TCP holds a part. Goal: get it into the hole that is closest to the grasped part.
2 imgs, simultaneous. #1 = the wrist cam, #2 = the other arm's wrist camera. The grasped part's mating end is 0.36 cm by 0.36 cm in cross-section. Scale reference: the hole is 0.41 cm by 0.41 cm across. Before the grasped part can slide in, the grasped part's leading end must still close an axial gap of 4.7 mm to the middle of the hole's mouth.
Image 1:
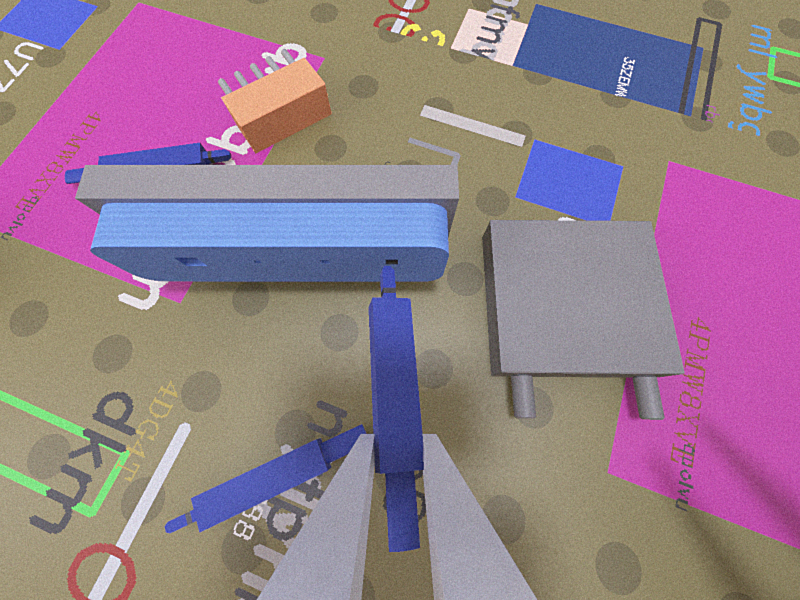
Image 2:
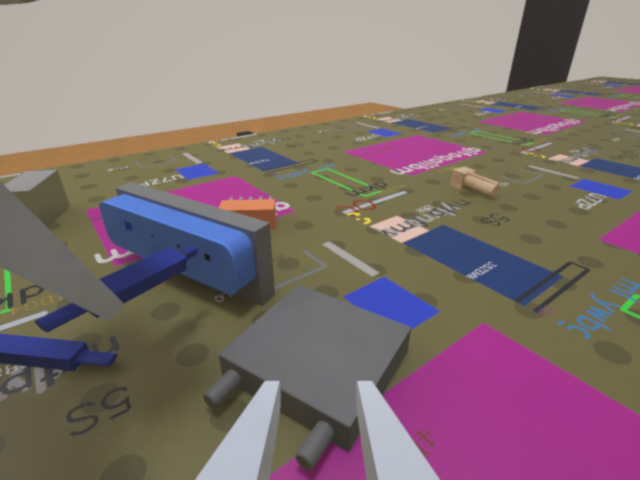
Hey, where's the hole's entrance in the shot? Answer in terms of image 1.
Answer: (391, 261)

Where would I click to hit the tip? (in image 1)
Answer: (386, 267)

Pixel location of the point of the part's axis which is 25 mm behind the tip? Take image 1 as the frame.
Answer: (391, 348)

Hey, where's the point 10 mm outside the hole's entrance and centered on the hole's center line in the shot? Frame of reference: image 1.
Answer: (391, 291)

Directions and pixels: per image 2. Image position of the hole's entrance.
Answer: (207, 257)

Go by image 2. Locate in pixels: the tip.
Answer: (196, 249)

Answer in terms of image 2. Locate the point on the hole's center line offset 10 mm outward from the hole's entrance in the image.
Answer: (191, 266)

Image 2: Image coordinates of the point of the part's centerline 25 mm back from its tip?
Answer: (154, 270)

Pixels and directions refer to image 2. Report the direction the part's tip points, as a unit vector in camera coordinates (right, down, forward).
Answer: [0.46, -0.34, 0.82]

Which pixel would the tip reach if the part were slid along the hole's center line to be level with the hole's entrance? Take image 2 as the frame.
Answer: (203, 245)

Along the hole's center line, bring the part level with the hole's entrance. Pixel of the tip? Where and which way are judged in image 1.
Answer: (386, 253)

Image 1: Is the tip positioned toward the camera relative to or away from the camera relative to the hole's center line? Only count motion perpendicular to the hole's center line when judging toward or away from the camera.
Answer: Toward

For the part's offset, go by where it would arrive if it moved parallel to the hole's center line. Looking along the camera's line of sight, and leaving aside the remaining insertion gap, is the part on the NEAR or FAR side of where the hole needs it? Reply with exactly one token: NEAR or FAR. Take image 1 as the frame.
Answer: NEAR

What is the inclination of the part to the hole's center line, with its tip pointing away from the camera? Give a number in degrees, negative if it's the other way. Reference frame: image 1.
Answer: 5.7

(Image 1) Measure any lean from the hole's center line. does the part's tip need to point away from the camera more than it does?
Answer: no

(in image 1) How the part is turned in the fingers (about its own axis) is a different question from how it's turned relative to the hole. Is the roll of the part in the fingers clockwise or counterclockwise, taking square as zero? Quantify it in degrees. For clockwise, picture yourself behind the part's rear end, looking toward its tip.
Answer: Unclear from this view: somewhere between 41.0° clockwise and 2.0° clockwise. I'd look again from closer, or from another side.

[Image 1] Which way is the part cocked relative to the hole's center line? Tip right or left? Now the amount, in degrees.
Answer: 3.9° left

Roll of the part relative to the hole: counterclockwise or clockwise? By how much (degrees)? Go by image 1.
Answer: Unclear from this view: probably between 24.0° clockwise and 14.0° counterclockwise. A closer look or another angle would help.

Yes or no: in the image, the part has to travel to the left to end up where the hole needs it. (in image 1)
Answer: No

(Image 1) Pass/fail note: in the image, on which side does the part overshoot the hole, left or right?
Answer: Left
